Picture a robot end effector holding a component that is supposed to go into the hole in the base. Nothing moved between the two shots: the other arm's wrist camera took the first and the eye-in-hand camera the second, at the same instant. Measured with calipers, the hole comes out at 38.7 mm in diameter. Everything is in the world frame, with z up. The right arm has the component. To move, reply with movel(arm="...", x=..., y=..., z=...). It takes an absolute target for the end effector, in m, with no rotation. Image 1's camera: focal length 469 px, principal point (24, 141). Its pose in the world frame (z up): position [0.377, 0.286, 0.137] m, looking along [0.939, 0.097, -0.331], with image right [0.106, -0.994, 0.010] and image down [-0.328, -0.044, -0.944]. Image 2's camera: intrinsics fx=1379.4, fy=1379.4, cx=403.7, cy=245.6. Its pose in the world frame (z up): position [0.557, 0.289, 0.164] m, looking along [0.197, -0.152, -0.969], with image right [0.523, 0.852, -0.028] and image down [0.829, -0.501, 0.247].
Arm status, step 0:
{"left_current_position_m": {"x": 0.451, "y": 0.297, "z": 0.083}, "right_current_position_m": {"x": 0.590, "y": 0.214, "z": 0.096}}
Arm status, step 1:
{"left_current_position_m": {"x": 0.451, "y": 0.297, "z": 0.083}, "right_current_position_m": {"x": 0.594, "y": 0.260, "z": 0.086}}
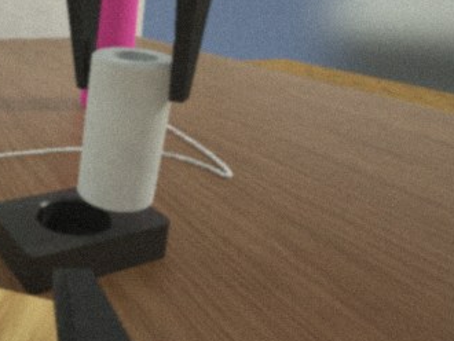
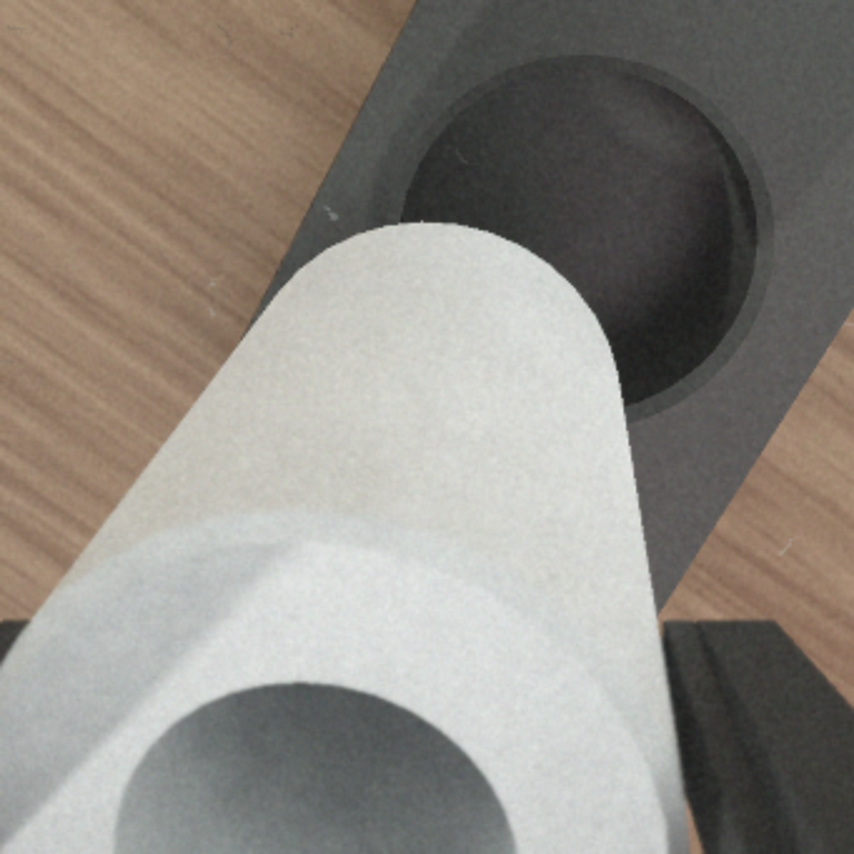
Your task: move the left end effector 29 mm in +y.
movel(arm="left", x=0.451, y=0.326, z=0.083)

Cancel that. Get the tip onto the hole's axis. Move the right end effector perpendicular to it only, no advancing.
movel(arm="right", x=0.591, y=0.280, z=0.086)
